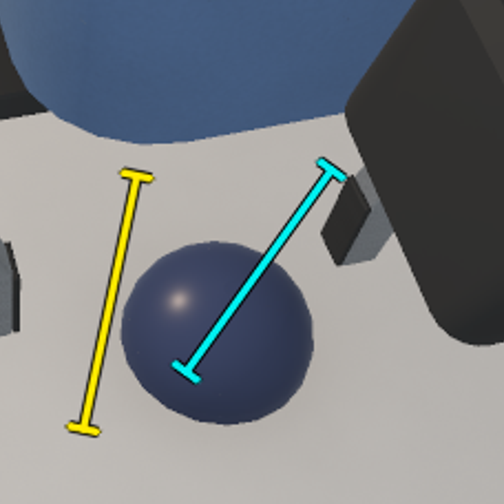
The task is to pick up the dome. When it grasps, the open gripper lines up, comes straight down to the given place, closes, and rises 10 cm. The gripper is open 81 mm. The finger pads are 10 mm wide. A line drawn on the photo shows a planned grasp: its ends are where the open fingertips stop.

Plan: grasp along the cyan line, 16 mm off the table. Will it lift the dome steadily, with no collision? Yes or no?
No
